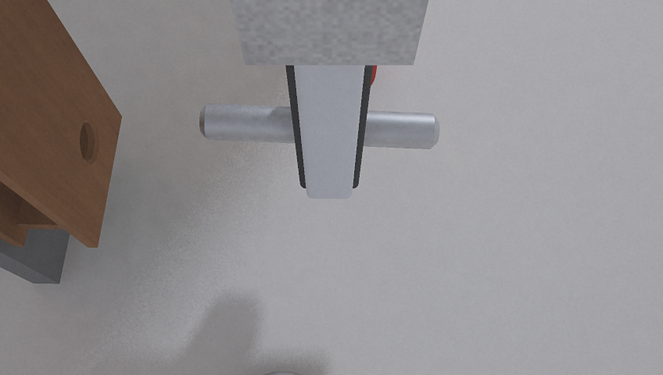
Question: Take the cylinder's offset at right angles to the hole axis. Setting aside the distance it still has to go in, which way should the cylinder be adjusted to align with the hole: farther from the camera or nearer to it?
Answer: Nearer

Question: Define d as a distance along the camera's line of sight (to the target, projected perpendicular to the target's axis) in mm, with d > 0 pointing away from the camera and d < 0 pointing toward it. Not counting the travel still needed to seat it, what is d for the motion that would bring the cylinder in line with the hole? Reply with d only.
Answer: -3.2

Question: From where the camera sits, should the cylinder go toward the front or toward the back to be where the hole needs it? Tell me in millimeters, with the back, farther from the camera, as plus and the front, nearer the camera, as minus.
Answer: -3.2 mm

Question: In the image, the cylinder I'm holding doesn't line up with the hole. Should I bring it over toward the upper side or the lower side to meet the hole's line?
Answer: lower

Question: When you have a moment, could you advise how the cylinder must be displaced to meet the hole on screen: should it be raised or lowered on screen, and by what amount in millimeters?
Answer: Lowered, 4.9 mm

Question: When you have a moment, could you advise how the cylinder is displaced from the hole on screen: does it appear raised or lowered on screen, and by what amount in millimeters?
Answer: Raised, 4.9 mm
